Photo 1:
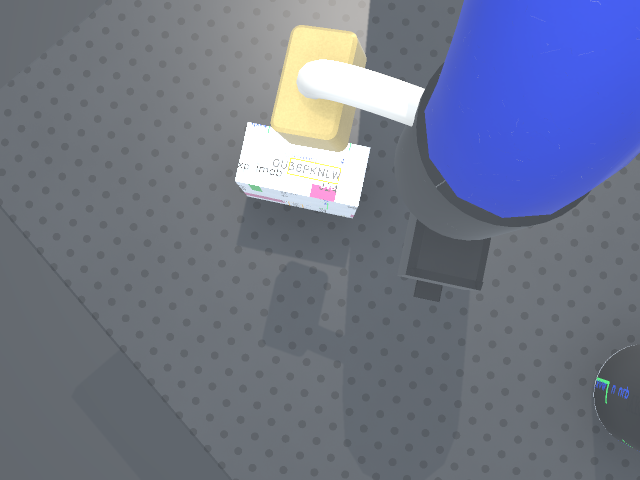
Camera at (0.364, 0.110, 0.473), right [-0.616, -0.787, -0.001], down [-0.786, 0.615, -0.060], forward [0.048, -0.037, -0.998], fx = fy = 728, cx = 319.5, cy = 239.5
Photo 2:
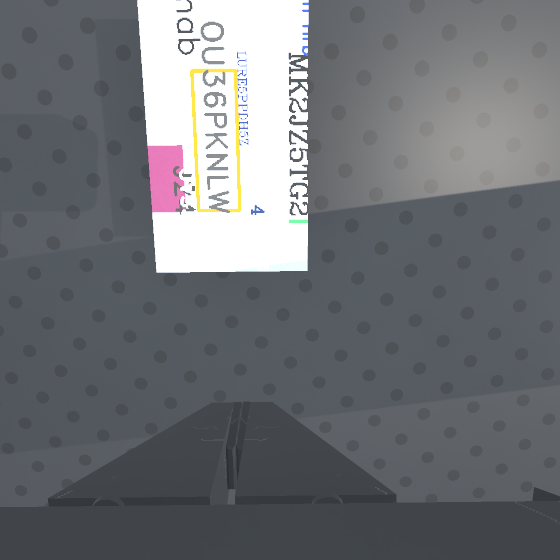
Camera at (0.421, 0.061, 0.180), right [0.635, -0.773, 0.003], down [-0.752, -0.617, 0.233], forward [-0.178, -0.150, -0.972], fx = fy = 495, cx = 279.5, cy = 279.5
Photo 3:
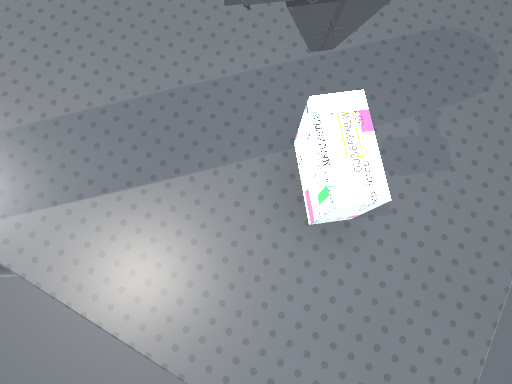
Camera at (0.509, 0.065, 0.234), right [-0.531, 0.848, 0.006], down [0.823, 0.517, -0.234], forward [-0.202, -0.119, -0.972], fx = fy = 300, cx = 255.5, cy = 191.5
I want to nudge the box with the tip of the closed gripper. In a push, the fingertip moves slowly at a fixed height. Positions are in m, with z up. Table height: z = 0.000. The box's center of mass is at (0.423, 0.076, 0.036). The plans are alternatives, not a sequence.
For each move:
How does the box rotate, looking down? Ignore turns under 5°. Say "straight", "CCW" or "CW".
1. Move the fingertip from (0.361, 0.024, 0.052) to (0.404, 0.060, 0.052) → straight
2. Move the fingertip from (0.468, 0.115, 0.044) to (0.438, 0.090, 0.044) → straight
